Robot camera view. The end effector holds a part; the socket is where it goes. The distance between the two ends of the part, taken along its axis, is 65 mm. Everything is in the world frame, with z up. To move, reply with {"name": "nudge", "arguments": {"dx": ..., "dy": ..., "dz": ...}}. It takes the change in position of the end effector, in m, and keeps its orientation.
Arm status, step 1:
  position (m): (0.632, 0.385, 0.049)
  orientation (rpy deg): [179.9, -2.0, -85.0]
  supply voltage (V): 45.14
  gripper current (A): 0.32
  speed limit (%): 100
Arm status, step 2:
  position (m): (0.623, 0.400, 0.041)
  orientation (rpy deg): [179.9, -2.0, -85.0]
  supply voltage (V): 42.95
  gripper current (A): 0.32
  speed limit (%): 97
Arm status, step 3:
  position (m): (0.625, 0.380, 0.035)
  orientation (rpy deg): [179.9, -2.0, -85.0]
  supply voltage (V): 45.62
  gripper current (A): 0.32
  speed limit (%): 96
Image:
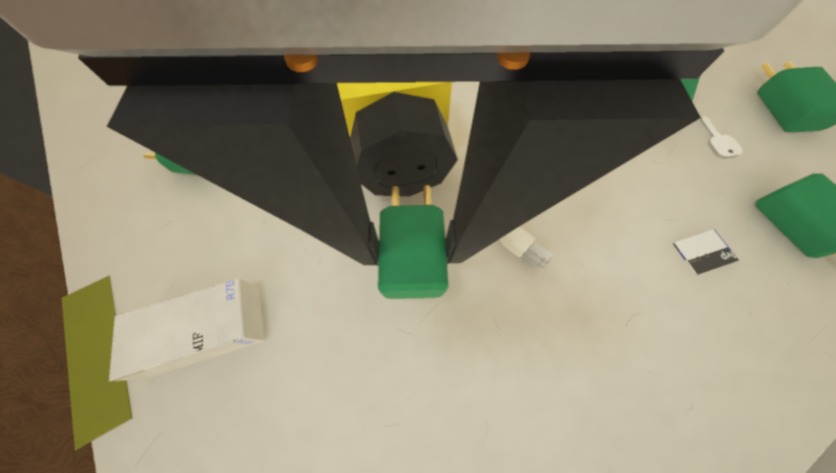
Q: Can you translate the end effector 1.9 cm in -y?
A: {"name": "nudge", "arguments": {"dx": 0.000, "dy": -0.019, "dz": 0.000}}
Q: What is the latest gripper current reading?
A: 0.32 A
